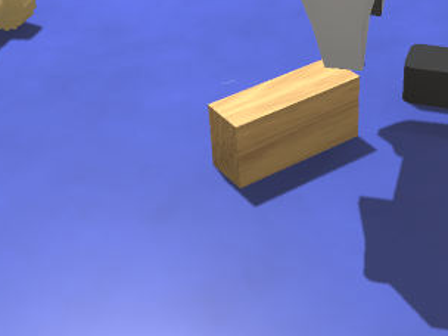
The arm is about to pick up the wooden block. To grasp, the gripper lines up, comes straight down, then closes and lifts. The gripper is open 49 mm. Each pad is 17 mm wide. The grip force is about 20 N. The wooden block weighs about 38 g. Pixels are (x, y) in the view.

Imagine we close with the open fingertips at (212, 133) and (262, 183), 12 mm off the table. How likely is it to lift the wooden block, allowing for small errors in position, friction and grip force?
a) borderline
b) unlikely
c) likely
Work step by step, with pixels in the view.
Way in: clear.
The fingers overlap it by 23 mm from their tips.
Width at the pads: 25 mm
Once gripped, the pads press on it head-on.
Weight: about 38 g
Center of mass: (286, 120), 32 mm horizontally from the middle of where it's gripped
The pads can hold that.
Answer: c
